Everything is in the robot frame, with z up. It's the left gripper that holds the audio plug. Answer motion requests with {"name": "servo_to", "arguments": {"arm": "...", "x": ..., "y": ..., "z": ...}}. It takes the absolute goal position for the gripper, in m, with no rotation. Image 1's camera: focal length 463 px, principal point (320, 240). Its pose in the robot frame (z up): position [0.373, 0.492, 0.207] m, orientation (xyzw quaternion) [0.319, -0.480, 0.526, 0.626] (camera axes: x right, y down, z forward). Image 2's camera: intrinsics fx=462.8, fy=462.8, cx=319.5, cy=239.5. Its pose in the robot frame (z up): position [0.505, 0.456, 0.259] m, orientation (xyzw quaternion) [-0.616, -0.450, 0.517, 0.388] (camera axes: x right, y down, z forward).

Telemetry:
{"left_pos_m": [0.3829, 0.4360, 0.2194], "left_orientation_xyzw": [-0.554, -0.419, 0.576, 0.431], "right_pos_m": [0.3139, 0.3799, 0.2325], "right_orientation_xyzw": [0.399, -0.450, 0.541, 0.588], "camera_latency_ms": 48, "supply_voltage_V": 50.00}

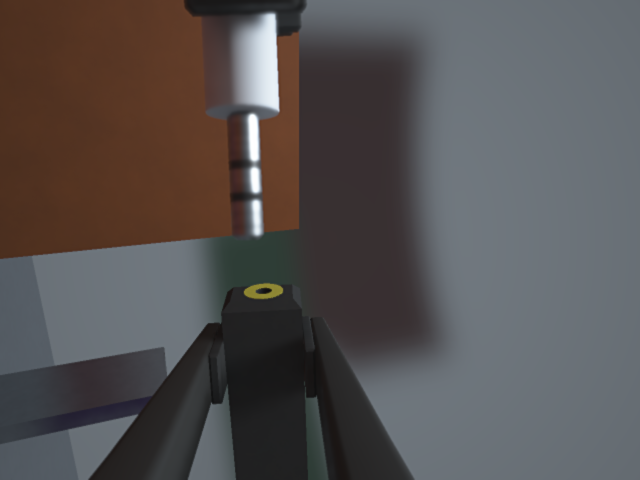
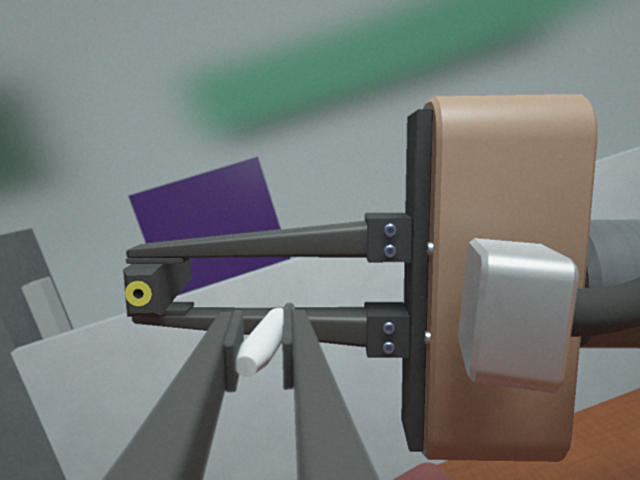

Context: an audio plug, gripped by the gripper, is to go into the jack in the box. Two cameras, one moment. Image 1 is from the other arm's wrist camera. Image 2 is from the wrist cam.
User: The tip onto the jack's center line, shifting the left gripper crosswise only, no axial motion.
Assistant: {"name": "servo_to", "arguments": {"arm": "left", "x": 0.3838, "y": 0.3805, "z": 0.2332}}

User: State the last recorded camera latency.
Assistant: 48 ms

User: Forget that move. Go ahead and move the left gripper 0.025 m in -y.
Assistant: {"name": "servo_to", "arguments": {"arm": "left", "x": 0.3829, "y": 0.4110, "z": 0.2194}}
